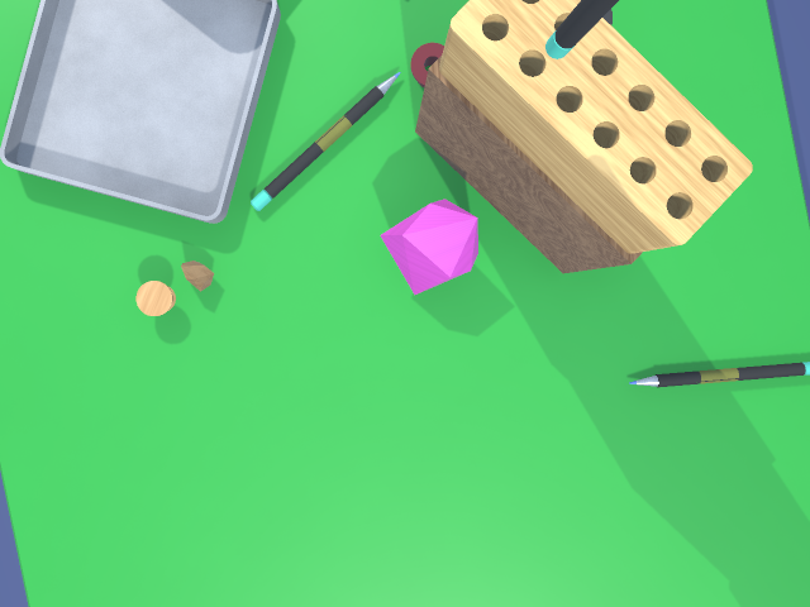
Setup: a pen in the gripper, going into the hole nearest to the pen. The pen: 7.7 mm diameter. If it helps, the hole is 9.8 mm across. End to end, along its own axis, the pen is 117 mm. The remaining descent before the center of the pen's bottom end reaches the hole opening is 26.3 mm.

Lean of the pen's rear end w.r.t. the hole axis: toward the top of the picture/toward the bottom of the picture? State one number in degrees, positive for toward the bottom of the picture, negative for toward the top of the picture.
1
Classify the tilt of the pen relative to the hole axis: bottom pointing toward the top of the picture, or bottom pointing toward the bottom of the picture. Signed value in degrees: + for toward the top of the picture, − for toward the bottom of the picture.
1
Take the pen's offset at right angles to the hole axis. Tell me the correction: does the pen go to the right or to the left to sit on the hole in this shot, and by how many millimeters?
To the left, 2.5 millimeters
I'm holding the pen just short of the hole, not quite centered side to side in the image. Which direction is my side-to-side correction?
Leftward.
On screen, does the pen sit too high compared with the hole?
No
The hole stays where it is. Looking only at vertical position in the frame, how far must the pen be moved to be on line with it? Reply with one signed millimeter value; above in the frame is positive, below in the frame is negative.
+3.1 mm
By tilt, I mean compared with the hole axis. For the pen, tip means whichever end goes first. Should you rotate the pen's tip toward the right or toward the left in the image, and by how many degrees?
Toward the right, 3°
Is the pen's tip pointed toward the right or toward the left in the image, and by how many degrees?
Toward the left, 3°
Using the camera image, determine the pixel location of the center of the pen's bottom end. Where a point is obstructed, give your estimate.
(556, 48)
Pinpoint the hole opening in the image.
(532, 63)
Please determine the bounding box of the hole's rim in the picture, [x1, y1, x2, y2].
[519, 49, 545, 76]
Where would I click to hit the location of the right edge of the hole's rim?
(546, 63)
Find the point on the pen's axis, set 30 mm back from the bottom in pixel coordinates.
(585, 15)
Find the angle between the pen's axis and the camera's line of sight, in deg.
24 deg
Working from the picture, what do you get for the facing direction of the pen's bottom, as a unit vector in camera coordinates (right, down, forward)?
[-0.09, -0.02, 1.00]
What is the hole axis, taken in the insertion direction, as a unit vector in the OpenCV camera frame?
[-0.03, -0.01, 1.00]
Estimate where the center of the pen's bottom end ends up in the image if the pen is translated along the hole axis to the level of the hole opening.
(539, 72)
